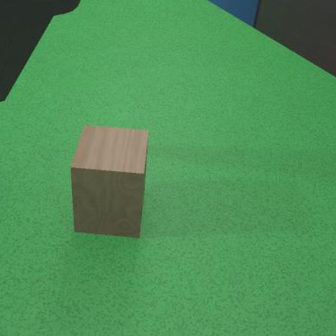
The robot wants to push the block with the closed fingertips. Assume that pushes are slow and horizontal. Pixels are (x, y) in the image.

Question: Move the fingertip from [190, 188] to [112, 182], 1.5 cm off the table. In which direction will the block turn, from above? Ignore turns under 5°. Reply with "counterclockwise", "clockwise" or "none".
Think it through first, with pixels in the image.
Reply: In the image, it goes mostly left.
The center of mass is at [111, 181]. Projected to the push's height, it's at [111, 195].
The push's line passes above the center of mass.
Pushing left, above the center of mass, turns it counterclockwise.
Answer: counterclockwise
